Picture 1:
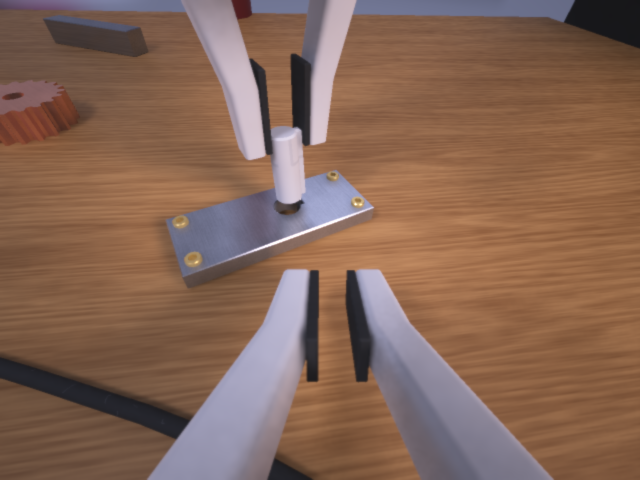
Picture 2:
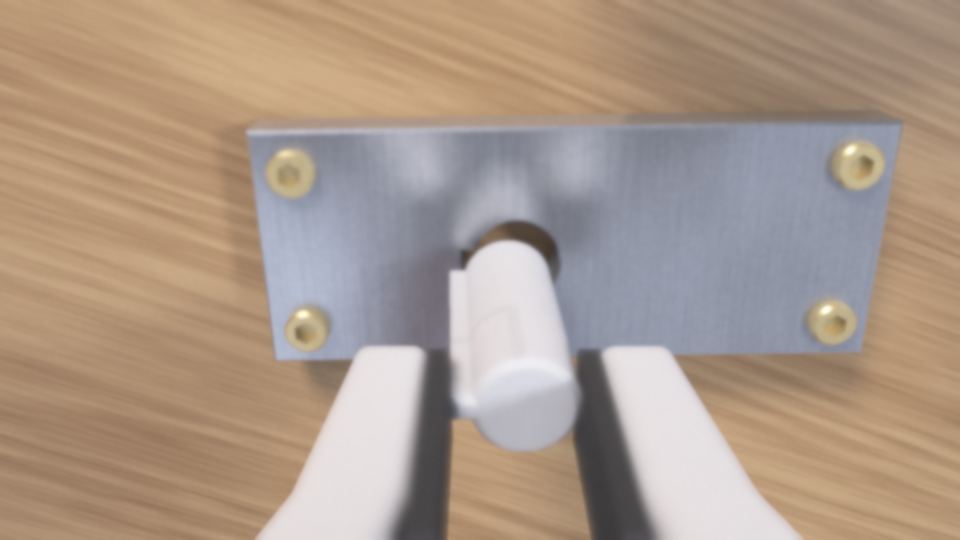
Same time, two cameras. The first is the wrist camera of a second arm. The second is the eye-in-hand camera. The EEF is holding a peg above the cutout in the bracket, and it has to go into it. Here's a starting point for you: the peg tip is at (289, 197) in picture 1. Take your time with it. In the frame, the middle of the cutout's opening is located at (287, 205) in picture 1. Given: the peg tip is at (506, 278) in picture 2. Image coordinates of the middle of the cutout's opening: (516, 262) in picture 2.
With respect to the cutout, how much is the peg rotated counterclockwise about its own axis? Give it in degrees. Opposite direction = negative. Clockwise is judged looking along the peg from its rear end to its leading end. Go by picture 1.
-1
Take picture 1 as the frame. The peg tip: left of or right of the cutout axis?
Right
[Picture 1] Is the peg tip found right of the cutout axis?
Yes
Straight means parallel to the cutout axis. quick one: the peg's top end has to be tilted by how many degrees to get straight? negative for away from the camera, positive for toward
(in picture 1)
+2°
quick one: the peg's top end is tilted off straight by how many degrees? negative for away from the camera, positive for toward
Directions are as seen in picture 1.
-2°
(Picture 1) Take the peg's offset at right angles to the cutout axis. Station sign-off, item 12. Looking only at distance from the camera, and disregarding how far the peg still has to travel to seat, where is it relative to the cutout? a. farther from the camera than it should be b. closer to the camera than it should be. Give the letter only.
a
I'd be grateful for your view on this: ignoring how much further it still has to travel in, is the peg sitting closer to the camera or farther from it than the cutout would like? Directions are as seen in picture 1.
farther
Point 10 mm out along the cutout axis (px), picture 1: (286, 187)
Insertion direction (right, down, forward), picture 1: [-0.03, 0.68, 0.73]
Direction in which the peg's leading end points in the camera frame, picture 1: [0.02, 0.70, 0.71]
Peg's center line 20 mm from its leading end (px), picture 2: (518, 356)
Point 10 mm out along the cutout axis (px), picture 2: (520, 291)
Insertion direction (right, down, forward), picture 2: [0.00, -0.38, 0.93]
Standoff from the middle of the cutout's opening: 0.38 cm
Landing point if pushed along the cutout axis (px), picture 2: (505, 267)
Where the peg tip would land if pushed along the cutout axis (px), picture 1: (289, 203)
